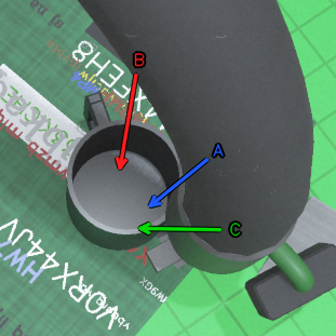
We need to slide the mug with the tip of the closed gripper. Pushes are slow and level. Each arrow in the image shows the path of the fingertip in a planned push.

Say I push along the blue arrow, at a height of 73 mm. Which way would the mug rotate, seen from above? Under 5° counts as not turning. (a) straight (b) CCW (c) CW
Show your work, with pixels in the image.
The push goes from (206, 159) to (150, 205).
In the image, it goes mostly left.
The center of mass is at (118, 182). Projected to the push's height, it's at (121, 172).
The push's line passes below the center of mass.
Pushing left, below the center of mass, turns it clockwise.
Answer: c
